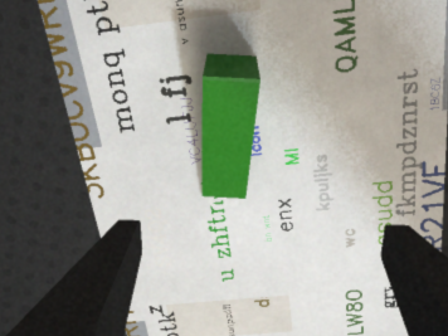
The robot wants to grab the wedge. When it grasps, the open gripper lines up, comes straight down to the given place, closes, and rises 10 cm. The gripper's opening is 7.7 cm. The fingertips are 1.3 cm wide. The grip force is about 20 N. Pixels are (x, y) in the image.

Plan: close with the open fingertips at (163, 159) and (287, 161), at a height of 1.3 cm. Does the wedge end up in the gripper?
Yes.
